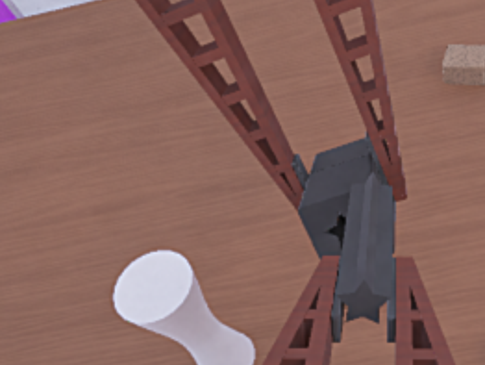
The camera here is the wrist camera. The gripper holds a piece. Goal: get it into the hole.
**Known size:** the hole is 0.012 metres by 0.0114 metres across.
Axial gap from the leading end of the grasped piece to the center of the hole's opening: 0.9 mm
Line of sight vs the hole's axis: 29°
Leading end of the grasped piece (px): (371, 191)
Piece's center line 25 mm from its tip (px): (368, 233)

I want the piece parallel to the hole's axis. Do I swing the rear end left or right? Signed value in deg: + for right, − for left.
-1

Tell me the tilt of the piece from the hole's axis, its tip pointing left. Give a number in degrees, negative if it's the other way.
1
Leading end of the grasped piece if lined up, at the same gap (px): (346, 233)

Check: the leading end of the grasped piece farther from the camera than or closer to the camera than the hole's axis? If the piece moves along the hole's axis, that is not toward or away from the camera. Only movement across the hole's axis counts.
Closer

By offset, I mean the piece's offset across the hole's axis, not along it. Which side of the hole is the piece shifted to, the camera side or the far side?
The camera side, 14.4 mm.
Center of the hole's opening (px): (347, 231)
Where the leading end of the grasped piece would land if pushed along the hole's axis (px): (372, 190)

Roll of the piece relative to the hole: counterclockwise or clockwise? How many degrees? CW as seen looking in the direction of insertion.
23° clockwise

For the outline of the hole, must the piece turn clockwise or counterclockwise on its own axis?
Counterclockwise

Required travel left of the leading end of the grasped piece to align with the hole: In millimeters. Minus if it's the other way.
5.6
